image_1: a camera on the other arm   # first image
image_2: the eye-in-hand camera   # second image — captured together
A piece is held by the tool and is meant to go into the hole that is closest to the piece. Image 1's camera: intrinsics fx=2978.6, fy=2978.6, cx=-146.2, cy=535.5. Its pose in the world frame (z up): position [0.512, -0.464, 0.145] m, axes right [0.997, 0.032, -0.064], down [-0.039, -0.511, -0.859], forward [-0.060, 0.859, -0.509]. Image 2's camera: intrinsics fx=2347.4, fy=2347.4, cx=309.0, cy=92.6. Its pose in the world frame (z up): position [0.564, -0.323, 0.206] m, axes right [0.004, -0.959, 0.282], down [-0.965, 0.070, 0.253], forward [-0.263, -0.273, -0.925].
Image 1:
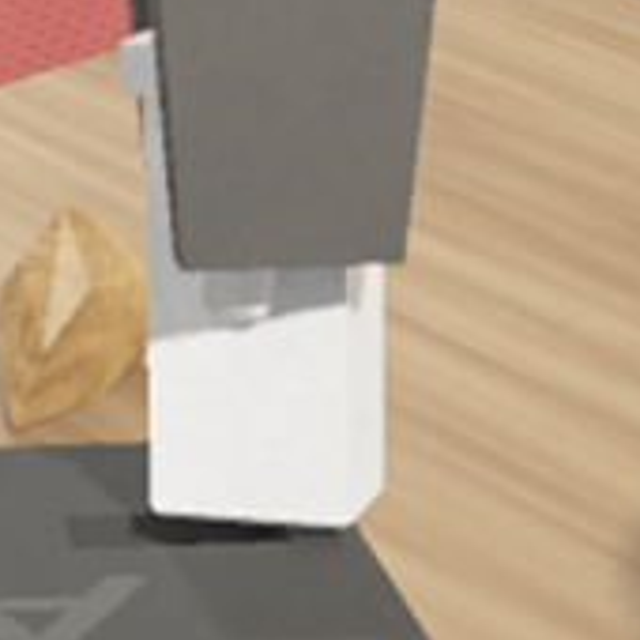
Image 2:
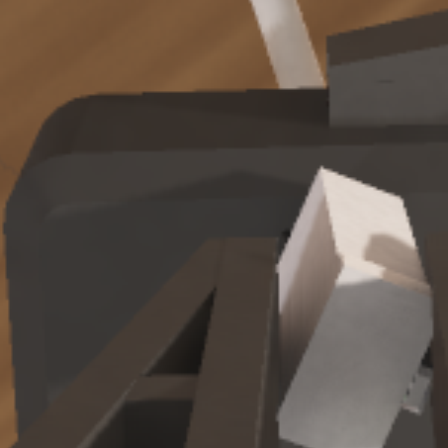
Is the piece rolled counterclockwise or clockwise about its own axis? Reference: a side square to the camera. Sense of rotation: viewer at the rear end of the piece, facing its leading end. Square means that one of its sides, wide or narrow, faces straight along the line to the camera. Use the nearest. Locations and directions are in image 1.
Clockwise

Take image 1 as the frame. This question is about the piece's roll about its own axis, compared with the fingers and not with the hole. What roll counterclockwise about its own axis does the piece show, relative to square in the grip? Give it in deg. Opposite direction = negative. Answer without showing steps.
-24.5

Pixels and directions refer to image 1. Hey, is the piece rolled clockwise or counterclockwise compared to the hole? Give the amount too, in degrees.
24.5° clockwise

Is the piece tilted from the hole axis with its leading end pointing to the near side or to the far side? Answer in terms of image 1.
Far side

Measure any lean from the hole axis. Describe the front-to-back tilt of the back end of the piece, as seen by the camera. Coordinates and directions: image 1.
Leaning toward the camera
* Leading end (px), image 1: (268, 505)
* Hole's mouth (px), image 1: (175, 528)
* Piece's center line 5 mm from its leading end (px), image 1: (266, 385)
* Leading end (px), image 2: (333, 243)
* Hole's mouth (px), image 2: (334, 301)
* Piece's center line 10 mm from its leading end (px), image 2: (345, 305)
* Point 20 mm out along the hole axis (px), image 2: (334, 436)
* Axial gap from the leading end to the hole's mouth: 0.8 mm
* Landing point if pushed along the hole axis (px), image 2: (333, 239)
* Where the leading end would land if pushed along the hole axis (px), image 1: (268, 525)

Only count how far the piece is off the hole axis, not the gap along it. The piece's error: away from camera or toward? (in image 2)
Toward the camera.

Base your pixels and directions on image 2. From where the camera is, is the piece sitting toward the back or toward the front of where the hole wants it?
front
